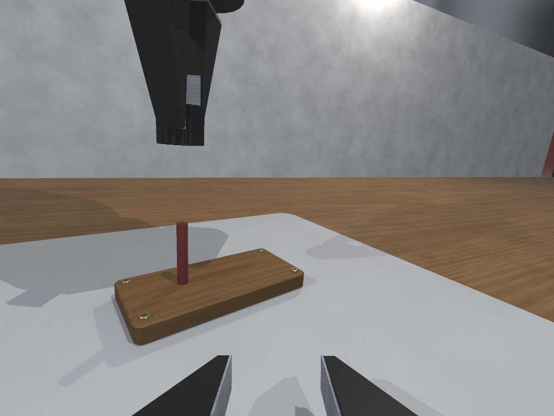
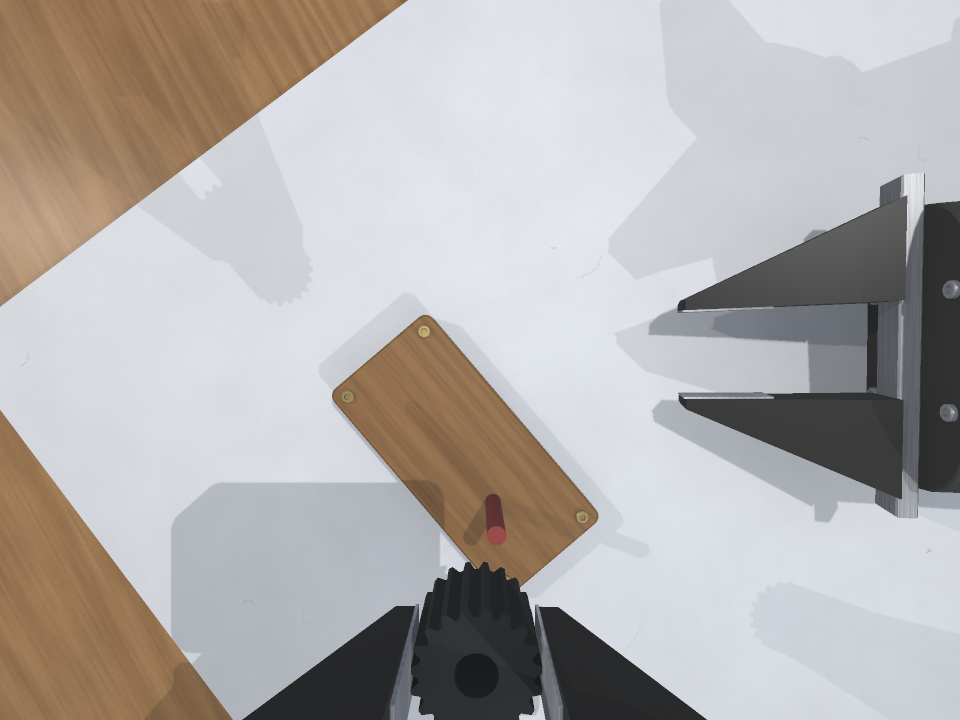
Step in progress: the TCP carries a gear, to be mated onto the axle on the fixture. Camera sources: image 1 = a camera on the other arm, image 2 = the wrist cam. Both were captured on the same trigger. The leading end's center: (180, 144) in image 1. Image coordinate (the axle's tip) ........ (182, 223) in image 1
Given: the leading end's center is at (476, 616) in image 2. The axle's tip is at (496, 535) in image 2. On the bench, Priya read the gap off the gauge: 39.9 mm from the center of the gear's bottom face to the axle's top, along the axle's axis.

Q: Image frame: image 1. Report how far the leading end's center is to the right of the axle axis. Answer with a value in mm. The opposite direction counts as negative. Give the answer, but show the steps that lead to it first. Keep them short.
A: Leading end at (180, 144), axle at (182, 223)
Gap along the axis ≈ 39.9 mm
Pushed straight on, it lands at (181, 219)
Its miss has a component of 0.1 px to the left
Scale that way ≈ 1.98 px/mm
Offset = 0.1 / 1.98 = 0.1 mm
Answer: -0.1
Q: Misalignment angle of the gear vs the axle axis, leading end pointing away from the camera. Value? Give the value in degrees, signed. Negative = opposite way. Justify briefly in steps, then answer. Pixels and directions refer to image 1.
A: If it were straight, the gear would be seen about 87° from end-on
It's seen about 87° from end-on
Its rear end leans 87 - 87 = 0°
Answer: 0
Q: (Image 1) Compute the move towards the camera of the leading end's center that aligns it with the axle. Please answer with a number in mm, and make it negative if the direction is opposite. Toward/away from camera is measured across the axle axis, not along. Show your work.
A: Image 1: leading end at (180, 144), axle at (182, 223)
Image 2: leading end at (476, 616), axle at (496, 535)
Let g be the gap along the axis, d the offset away from image 1's camera, and s the offset to the right in image 1
s ≈ -0.1 mm
In image 1 it looks 39.9 mm out along the axis: 0.95 g + 0.3 d = 39.9
In image 2 it looks -5.9 mm across the axis (right is positive): -0.97 d - 0.25 s = -5.9
Solving: g = 40.1 mm, d = 6.1 mm
Answer: 6.1
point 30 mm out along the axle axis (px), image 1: (181, 165)
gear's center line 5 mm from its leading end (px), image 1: (180, 134)
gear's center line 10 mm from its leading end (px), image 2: (476, 644)
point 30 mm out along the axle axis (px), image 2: (501, 583)
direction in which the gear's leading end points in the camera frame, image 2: [0.00, 0.00, 1.00]
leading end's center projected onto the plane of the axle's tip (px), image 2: (477, 543)
